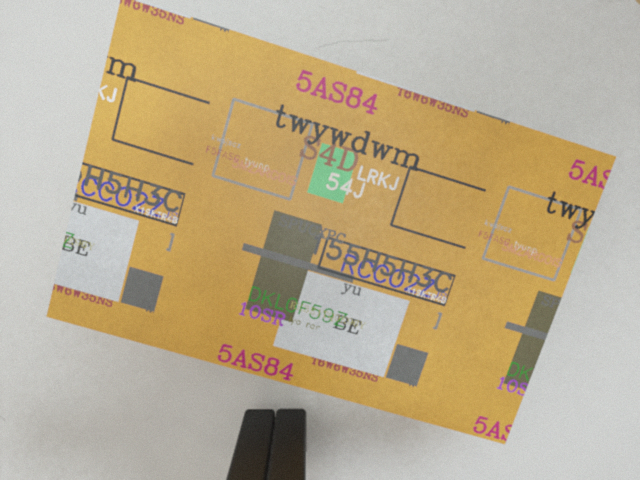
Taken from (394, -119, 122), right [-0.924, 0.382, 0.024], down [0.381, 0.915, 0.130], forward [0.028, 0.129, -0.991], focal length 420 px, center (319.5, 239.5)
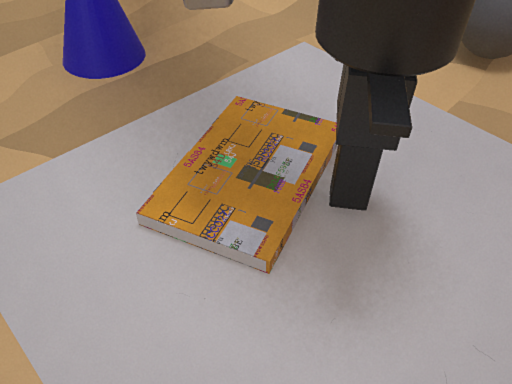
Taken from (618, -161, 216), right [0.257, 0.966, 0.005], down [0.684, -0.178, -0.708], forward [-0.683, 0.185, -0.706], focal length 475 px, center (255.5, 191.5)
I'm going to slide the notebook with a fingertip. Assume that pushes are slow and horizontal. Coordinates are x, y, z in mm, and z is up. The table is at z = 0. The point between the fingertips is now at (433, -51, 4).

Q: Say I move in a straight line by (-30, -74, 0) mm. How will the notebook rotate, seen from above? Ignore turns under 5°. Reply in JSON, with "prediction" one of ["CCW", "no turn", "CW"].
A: {"prediction": "CW"}
